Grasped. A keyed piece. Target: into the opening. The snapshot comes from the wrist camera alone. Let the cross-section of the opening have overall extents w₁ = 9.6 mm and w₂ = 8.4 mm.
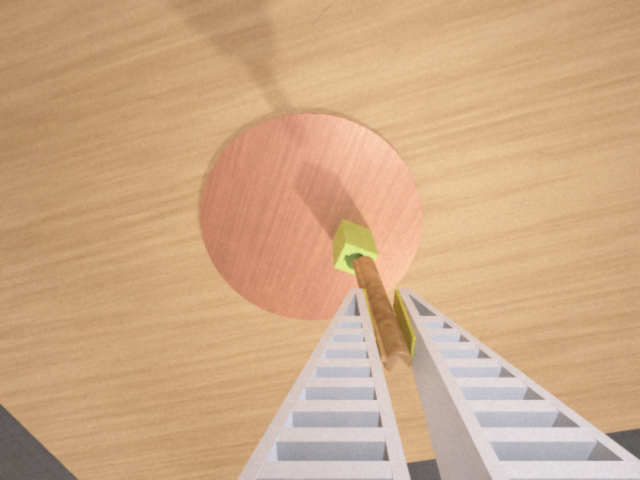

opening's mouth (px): [356, 261]
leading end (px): [364, 263]
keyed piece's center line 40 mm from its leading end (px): [388, 335]
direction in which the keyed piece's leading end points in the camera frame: [-0.06, -0.47, 0.88]
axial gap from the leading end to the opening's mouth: 11.7 mm
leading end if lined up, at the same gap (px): [358, 275]
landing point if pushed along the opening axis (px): [361, 250]
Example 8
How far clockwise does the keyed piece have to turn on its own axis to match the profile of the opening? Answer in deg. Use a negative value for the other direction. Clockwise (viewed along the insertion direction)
2
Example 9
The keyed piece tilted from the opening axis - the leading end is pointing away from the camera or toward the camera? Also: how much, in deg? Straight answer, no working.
toward, 3°
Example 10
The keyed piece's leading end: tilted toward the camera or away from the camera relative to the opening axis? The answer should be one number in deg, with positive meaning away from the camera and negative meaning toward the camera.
-3
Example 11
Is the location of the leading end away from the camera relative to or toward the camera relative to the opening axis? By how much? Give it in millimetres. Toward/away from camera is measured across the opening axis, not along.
toward, 4.7 mm
